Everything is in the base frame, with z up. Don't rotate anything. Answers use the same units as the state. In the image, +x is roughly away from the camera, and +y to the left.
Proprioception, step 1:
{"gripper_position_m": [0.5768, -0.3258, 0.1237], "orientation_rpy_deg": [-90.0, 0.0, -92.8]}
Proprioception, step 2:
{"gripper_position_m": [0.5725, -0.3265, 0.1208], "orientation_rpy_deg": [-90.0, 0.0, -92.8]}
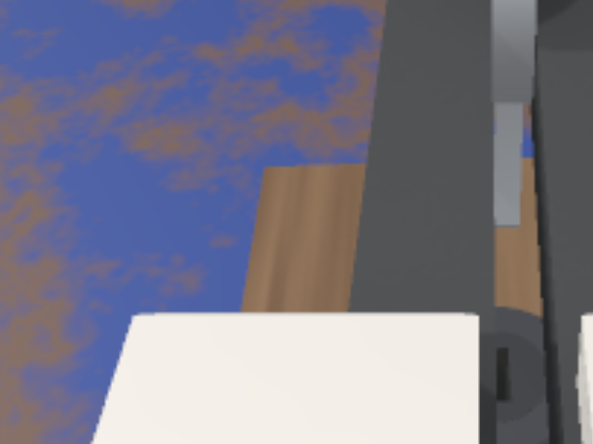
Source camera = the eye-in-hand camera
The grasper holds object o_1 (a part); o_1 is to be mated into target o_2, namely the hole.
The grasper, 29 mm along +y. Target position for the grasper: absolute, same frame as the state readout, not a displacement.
[0.5725, -0.2975, 0.1208]
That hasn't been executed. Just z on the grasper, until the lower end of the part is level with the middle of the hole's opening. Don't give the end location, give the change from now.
[0.0000, 0.0000, -0.0255]
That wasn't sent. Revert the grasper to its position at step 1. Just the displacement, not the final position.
[0.0043, 0.0007, 0.0029]
